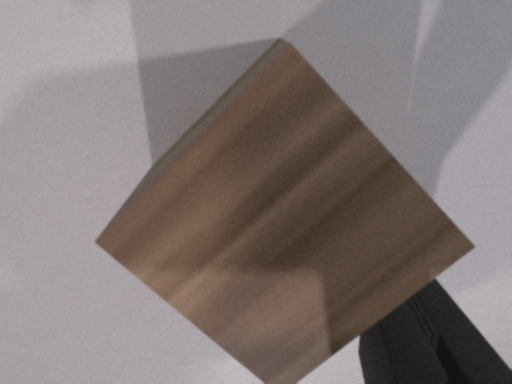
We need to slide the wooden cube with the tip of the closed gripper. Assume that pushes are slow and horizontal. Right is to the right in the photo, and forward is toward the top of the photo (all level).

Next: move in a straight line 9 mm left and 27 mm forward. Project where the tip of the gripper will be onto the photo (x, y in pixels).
(364, 200)

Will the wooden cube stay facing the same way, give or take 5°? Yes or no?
No

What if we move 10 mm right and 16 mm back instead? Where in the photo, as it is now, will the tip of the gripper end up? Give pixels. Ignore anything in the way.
(429, 374)

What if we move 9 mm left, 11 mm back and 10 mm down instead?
(343, 332)
